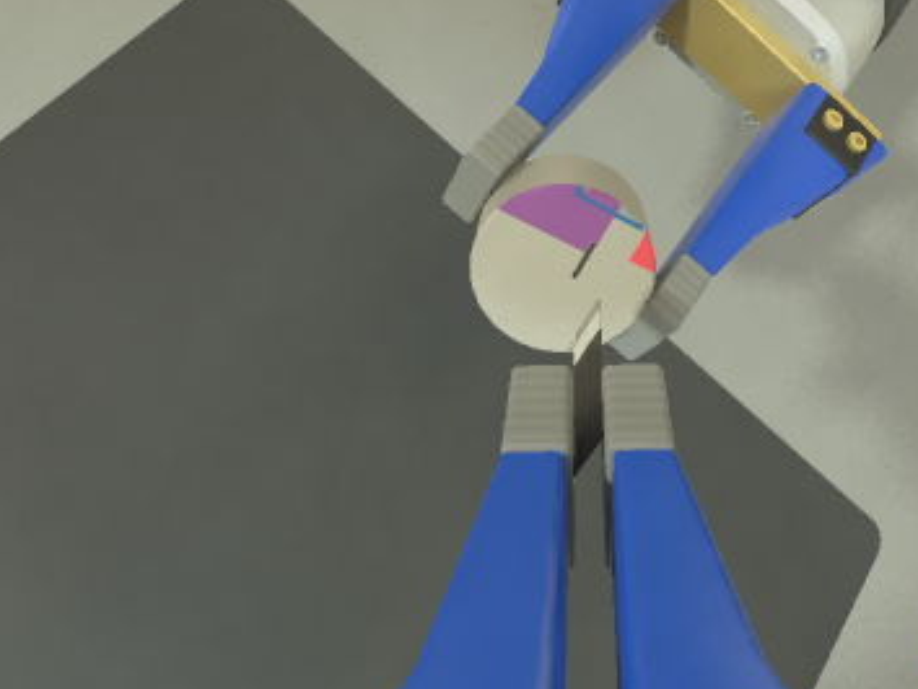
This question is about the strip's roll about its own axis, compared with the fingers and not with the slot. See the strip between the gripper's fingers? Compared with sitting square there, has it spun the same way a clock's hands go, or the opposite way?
It has spun the same way as a clock's hands, by 30°.
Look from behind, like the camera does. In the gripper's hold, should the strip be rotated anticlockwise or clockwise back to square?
It should be rotated anticlockwise by 30 degrees.
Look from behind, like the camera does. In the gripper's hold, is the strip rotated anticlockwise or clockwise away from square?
It's rotated clockwise by 30 degrees.
